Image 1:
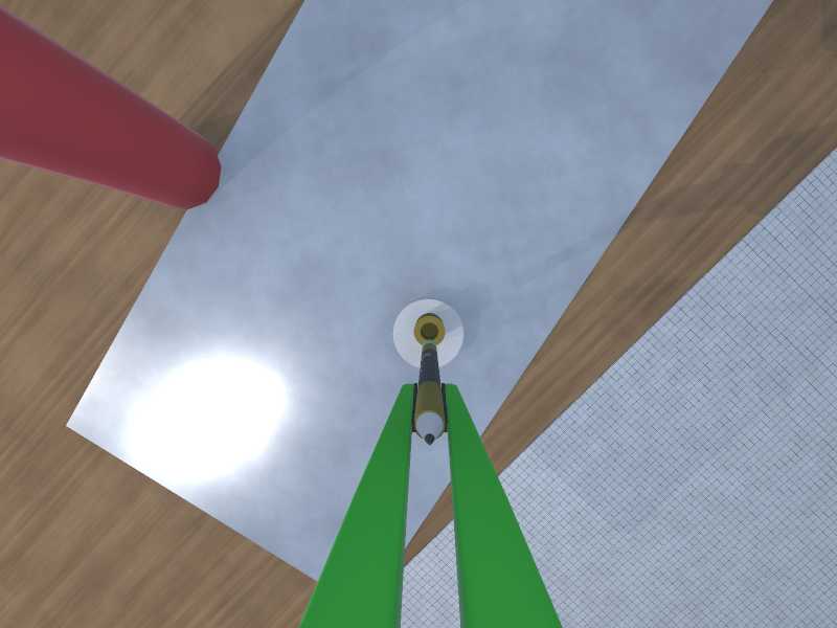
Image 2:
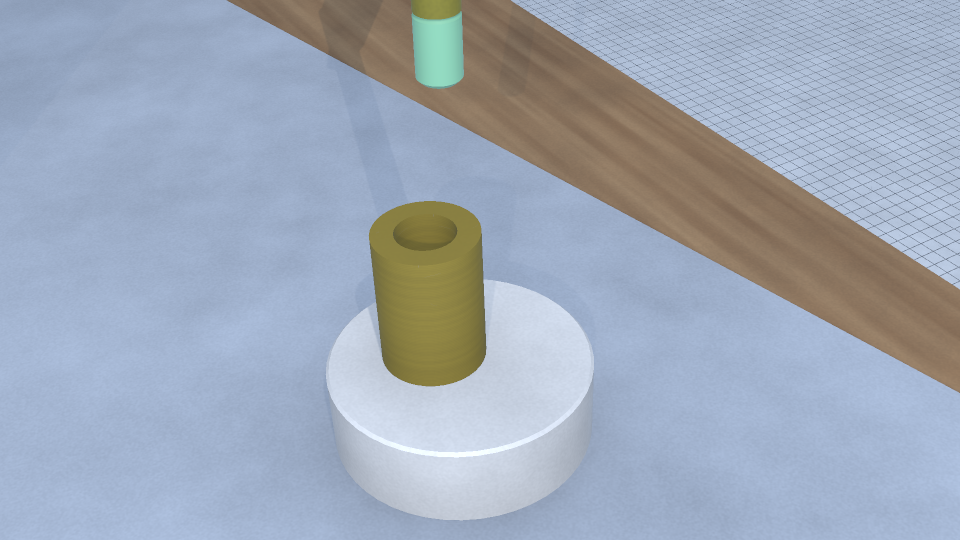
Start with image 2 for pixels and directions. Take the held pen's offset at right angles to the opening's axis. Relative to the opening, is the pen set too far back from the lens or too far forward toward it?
Too far forward toward the lens, 2.0 mm.
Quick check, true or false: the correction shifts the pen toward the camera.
False
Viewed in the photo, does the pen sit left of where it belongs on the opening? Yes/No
No
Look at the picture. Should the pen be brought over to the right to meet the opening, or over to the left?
left
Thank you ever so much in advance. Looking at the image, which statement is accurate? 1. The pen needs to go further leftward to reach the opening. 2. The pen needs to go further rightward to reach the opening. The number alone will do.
1
